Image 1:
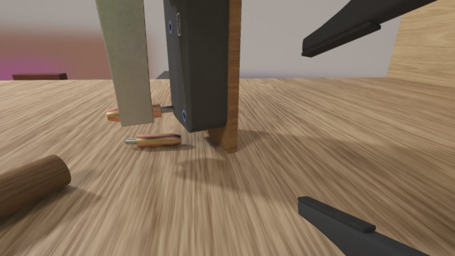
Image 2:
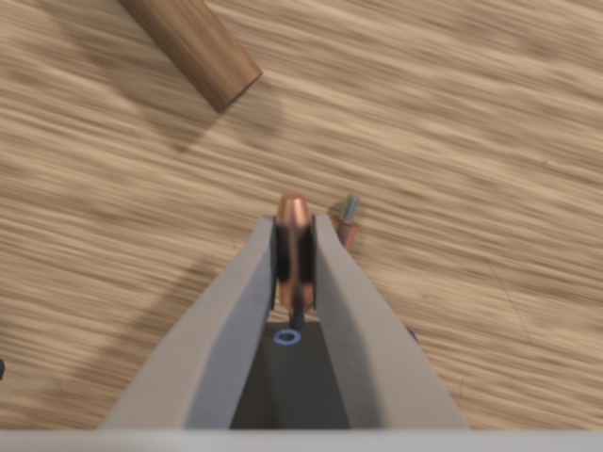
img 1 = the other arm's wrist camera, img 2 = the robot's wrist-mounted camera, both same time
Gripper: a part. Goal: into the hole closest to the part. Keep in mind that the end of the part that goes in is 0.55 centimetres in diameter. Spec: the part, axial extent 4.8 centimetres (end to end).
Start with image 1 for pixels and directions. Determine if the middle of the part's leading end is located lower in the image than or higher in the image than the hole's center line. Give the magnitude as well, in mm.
Higher, 6.8 mm
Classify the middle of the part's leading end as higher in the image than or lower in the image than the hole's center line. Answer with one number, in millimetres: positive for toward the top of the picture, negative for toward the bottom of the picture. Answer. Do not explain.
6.8
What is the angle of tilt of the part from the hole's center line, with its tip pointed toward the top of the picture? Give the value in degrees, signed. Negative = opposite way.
0
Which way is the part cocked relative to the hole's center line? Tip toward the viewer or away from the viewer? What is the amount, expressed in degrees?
Away, 1°
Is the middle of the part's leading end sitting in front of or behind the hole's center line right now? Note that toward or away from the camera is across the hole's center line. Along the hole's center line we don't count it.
Behind
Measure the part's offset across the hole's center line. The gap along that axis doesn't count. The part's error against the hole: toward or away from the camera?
Away
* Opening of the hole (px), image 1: (184, 115)
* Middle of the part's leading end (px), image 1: (173, 108)
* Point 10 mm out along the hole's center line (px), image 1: (172, 117)
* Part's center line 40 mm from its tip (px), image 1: (119, 114)
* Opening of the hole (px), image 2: (286, 337)
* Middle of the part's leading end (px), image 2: (297, 327)
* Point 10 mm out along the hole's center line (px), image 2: (286, 313)
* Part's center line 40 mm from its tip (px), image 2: (293, 220)
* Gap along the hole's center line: 7.4 mm
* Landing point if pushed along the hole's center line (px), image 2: (297, 346)
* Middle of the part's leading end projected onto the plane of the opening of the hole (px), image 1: (182, 107)
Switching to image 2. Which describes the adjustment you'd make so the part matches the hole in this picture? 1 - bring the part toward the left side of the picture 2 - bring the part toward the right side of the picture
1
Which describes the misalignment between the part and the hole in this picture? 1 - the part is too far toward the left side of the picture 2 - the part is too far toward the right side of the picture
2
